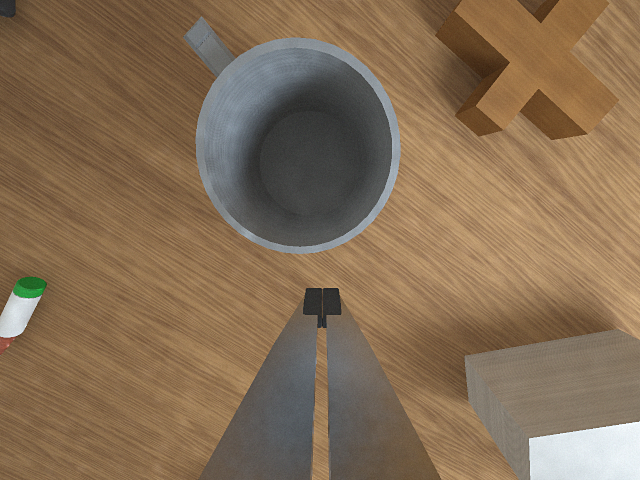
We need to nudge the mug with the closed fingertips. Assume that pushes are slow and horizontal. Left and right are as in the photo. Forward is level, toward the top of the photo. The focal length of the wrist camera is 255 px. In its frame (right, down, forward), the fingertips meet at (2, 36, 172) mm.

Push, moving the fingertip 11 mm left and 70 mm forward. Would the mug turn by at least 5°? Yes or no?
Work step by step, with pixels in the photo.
The push goes from (322, 292) to (303, 187).
In the photo, it goes mostly up.
The center of mass is at (300, 155).
The push's line passes through the center of mass.
Pushing up, through the center of mass, slides it with almost no turn.
Answer: No

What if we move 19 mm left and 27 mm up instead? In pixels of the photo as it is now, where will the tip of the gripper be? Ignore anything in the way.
(288, 313)

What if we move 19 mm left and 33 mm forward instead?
(293, 245)

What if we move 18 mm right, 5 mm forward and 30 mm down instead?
(345, 270)

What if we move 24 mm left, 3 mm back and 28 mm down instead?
(291, 280)

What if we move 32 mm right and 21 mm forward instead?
(370, 263)

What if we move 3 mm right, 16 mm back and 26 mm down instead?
(325, 296)

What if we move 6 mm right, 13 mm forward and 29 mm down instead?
(329, 260)

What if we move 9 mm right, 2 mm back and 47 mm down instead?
(333, 270)
